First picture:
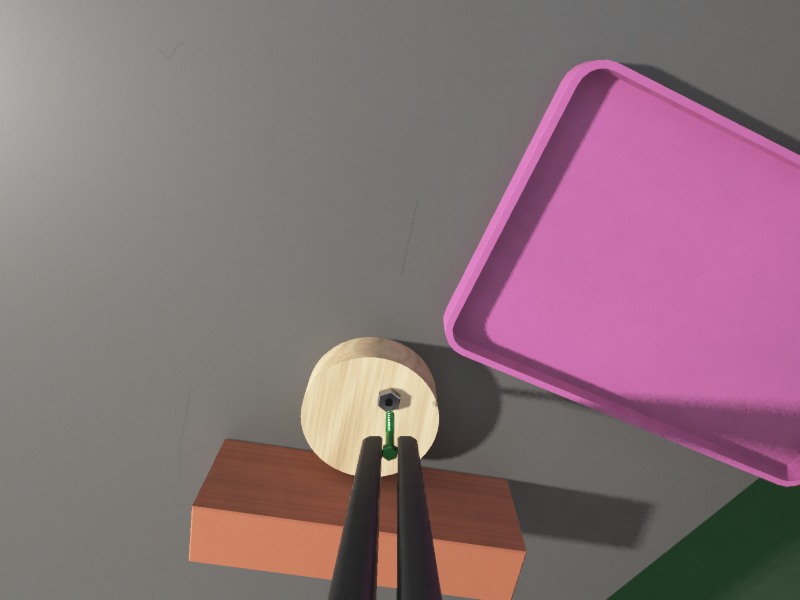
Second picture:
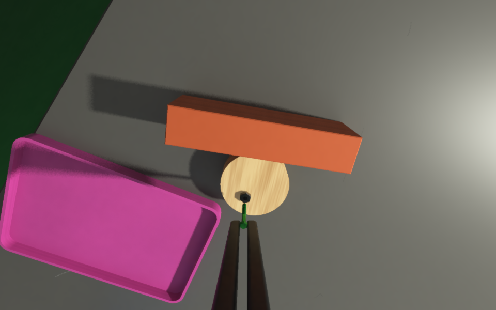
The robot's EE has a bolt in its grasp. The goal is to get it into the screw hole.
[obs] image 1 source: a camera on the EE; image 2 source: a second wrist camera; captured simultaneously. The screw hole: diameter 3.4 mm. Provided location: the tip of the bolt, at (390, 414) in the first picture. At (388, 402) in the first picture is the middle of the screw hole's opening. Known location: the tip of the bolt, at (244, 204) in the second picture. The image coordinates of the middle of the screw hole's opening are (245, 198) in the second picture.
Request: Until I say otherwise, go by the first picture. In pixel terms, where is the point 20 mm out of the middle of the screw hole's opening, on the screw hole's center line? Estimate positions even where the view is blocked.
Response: (387, 433)
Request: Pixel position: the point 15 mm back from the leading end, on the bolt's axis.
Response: (389, 437)
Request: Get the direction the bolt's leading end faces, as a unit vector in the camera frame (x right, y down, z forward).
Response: [-0.01, -0.31, 0.95]
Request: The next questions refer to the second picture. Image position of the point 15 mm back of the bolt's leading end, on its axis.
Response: (243, 217)
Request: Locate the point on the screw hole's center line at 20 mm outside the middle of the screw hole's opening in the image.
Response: (245, 213)
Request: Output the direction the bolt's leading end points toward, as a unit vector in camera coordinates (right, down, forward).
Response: [0.01, -0.38, 0.92]
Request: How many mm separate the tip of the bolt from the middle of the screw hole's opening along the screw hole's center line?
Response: 8.5 mm
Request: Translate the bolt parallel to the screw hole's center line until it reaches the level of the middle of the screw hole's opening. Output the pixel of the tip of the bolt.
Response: (244, 199)
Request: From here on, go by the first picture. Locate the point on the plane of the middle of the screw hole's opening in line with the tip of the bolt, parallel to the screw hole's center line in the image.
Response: (390, 401)
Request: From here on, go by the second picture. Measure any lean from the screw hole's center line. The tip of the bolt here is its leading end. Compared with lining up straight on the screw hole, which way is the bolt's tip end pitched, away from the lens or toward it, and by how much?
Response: Toward the lens, 2°
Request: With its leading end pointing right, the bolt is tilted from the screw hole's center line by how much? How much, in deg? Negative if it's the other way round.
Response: +1
